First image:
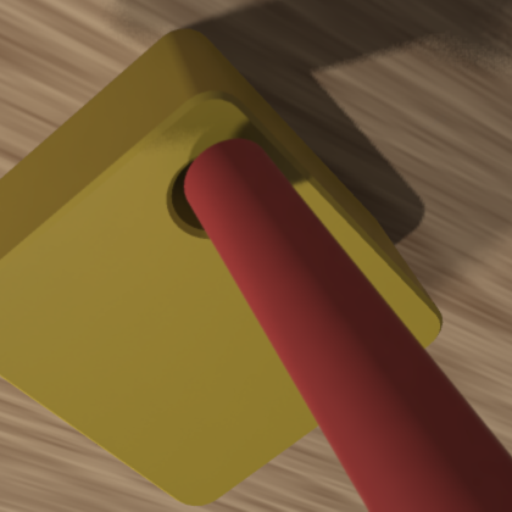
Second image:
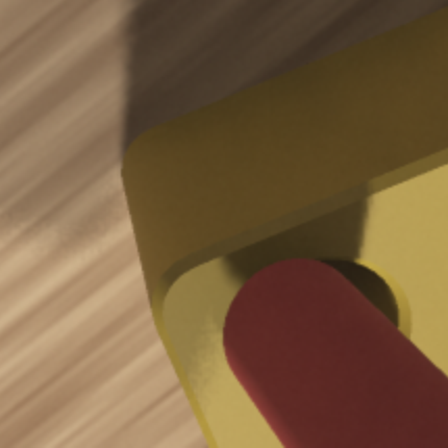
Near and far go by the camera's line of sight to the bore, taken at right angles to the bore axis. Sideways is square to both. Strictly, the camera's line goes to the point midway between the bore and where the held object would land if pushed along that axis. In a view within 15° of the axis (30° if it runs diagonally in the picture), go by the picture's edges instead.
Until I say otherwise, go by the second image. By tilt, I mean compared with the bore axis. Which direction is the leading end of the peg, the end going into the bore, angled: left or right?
left

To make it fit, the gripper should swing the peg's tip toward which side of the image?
Right

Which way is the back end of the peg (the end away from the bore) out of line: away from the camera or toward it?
Toward it

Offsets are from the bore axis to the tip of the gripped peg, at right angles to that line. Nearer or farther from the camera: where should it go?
farther

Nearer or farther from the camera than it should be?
nearer

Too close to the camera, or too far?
Too close.

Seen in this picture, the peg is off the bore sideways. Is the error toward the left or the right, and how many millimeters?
Toward the left, 3.5 mm
